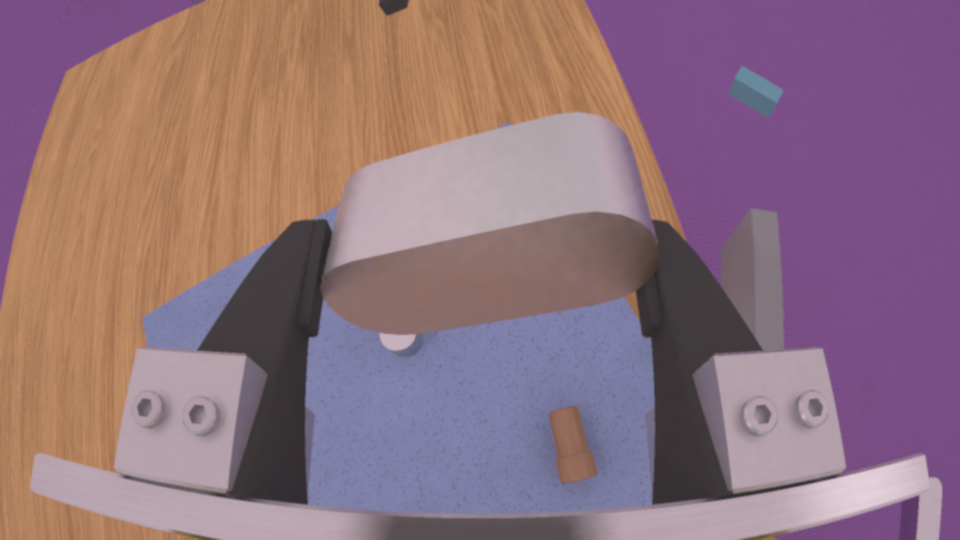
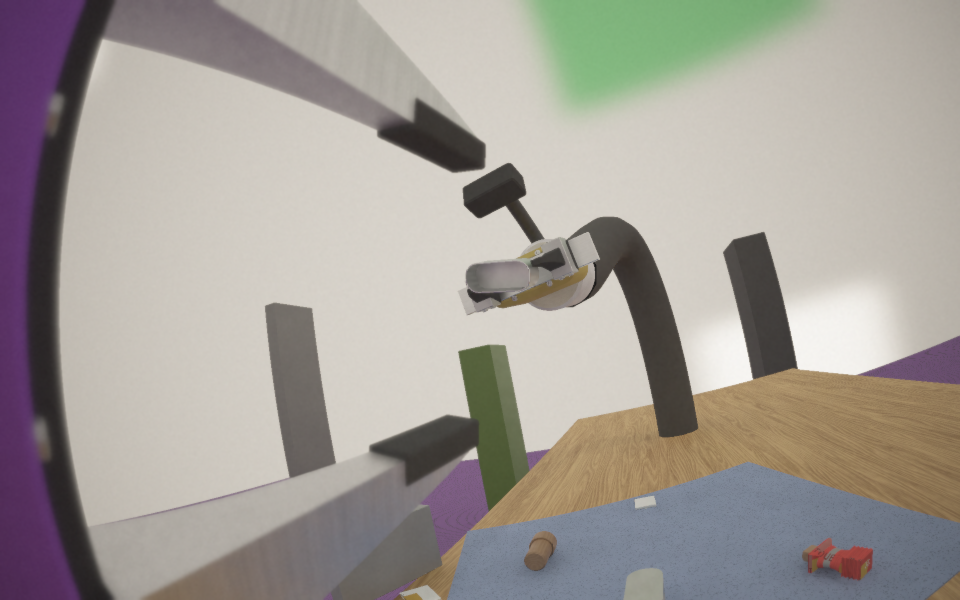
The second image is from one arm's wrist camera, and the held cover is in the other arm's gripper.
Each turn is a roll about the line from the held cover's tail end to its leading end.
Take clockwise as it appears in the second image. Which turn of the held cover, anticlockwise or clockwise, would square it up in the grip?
Anticlockwise

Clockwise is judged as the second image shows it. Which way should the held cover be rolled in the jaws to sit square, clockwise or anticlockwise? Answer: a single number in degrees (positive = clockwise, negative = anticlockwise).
-19

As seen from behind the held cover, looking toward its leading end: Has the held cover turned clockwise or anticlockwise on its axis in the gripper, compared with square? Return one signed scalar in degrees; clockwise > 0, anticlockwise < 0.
-19

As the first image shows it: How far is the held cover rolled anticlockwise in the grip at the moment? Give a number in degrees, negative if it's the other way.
19
